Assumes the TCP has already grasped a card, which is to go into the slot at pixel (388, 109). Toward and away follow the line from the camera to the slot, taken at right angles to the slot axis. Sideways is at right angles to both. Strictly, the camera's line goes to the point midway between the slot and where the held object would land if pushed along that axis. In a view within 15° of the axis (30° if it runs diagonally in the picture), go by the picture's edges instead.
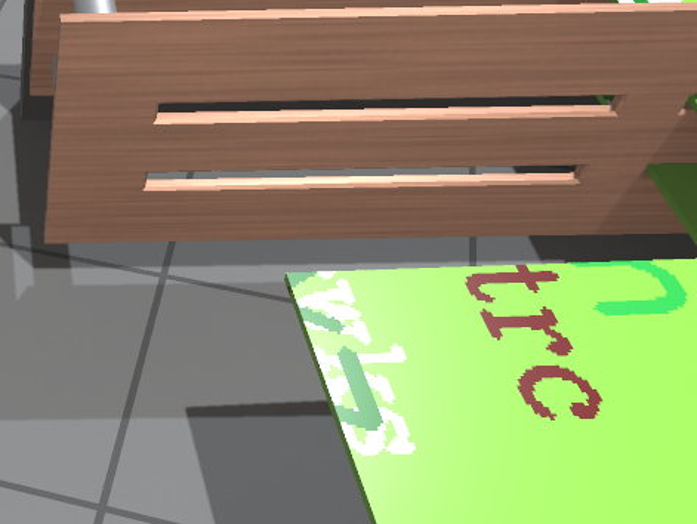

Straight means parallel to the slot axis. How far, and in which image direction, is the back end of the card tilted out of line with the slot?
2° to the right
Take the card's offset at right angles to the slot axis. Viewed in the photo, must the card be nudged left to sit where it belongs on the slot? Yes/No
Yes
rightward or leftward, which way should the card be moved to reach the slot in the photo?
leftward
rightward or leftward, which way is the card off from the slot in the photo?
rightward
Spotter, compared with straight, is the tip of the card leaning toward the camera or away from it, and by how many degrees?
Toward the camera, 2°
